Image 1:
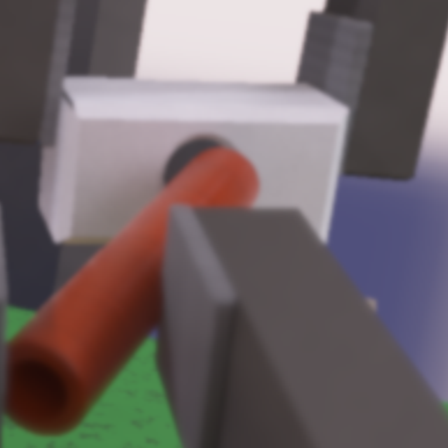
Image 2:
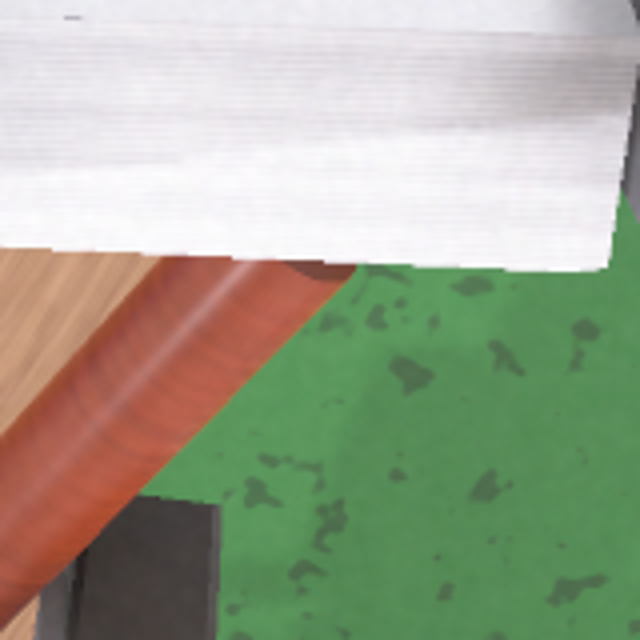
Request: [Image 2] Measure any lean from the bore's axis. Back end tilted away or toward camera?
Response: away

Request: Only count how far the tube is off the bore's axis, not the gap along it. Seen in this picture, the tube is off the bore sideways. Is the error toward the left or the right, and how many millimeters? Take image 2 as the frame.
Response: Toward the right, 2 mm

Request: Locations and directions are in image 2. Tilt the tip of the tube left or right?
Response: Left
